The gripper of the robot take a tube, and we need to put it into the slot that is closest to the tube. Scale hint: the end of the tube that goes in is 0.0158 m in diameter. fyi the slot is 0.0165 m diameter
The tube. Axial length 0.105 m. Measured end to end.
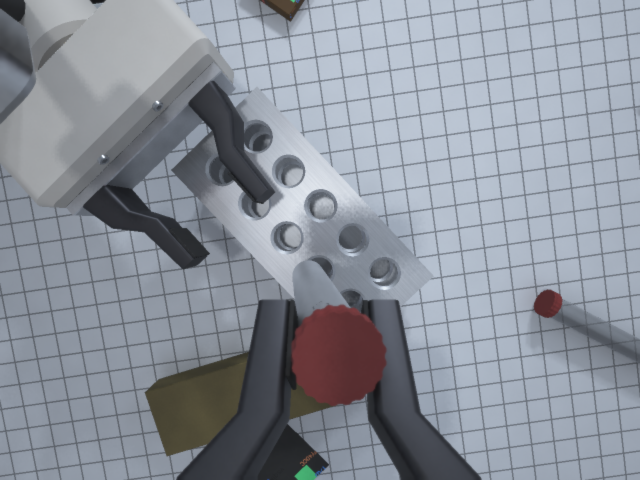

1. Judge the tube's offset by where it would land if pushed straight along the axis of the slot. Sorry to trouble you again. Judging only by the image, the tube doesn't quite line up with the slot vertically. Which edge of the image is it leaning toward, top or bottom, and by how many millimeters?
Top, 2.8 mm

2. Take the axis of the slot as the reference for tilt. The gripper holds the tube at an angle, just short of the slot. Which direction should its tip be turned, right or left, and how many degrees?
Right, 6.9 degrees

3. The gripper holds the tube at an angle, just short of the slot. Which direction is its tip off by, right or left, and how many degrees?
Left, 6.9 degrees

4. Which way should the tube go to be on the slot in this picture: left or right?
right
